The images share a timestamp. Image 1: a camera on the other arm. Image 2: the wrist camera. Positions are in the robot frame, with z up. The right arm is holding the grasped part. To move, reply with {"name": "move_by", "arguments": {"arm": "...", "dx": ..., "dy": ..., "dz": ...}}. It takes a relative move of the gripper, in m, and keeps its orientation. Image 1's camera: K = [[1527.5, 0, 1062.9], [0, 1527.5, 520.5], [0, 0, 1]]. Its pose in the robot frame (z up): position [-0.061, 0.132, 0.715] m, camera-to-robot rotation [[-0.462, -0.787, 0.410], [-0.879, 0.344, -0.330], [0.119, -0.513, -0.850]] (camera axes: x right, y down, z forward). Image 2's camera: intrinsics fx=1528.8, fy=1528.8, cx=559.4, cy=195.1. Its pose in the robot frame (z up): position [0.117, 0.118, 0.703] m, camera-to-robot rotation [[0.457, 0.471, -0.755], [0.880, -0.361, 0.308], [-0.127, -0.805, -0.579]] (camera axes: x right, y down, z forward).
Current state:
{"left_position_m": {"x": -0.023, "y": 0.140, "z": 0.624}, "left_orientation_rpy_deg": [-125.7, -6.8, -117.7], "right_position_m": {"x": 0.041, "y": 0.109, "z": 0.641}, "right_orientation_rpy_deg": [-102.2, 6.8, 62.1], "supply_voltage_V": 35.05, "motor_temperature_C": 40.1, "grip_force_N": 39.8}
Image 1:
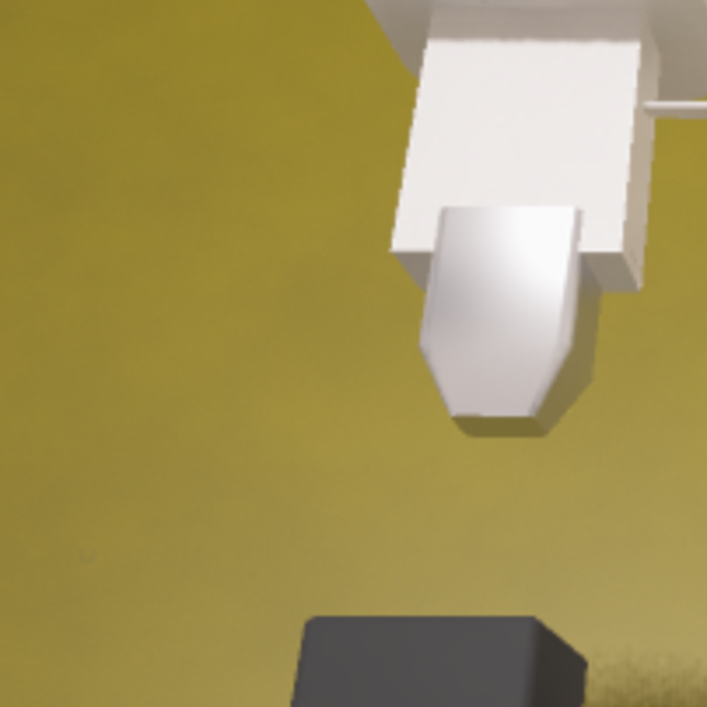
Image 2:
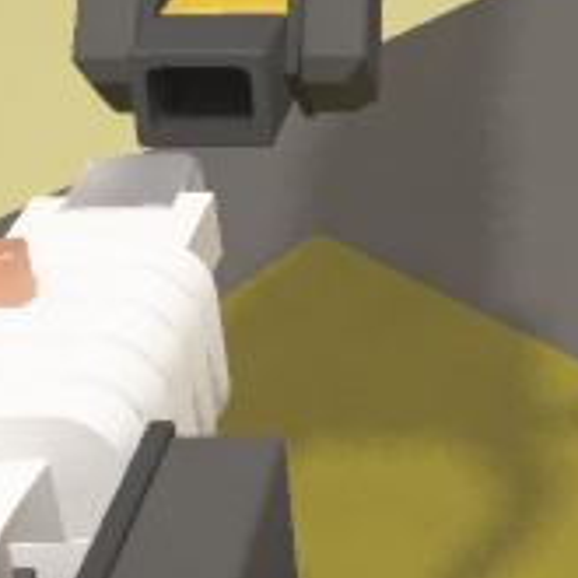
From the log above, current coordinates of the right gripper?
{"x": 0.041, "y": 0.109, "z": 0.641}

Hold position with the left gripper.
{"name": "move_by", "arguments": {"arm": "left", "dx": 0.000, "dy": 0.000, "dz": 0.000}}

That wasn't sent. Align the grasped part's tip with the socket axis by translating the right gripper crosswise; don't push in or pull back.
{"name": "move_by", "arguments": {"arm": "right", "dx": 0.000, "dy": 0.001, "dz": 0.001}}

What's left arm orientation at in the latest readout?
[-125.7, -6.8, -117.7]
